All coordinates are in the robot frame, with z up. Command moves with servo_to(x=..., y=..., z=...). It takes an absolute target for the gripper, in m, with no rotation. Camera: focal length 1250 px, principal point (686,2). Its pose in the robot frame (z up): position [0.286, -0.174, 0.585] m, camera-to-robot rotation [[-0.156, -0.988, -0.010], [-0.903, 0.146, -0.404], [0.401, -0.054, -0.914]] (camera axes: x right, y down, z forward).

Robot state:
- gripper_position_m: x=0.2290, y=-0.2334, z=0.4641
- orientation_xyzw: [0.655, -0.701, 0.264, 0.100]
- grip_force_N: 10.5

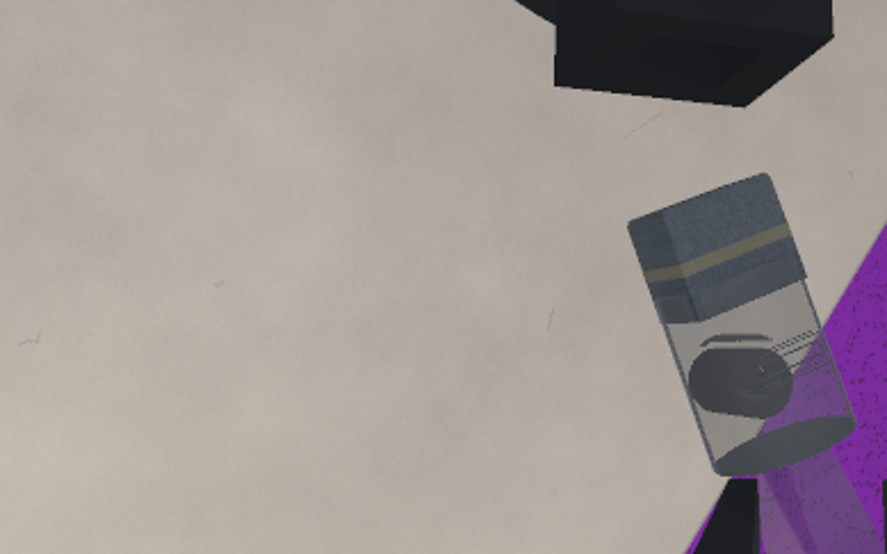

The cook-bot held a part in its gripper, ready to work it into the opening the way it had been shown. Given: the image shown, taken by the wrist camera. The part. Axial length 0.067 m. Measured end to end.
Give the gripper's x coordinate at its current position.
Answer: 0.2290
